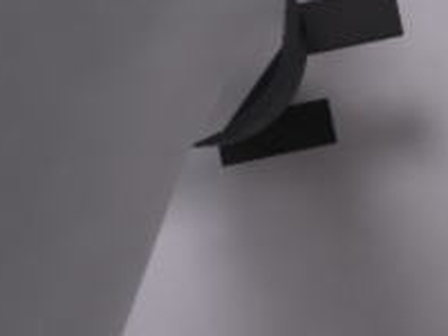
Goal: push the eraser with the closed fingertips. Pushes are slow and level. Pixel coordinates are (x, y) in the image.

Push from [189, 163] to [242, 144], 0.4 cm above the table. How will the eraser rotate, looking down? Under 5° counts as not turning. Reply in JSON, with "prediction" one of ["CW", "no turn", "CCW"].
{"prediction": "no turn"}
